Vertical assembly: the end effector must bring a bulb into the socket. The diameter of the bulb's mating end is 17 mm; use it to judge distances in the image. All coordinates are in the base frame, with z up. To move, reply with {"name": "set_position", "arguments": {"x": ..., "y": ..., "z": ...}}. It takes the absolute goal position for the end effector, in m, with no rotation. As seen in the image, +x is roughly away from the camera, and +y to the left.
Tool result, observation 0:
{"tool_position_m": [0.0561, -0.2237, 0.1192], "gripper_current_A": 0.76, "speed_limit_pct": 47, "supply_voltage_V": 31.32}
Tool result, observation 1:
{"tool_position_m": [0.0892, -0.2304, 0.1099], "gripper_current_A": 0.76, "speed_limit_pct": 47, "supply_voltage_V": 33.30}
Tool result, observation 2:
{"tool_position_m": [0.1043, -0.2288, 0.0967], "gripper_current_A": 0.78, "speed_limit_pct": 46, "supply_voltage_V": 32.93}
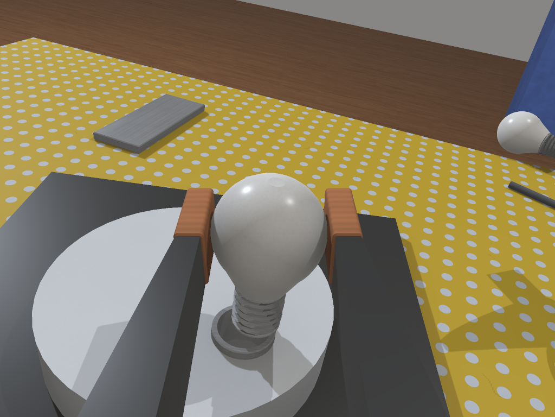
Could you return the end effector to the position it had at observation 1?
{"name": "set_position", "arguments": {"x": 0.0892, "y": -0.2304, "z": 0.1099}}
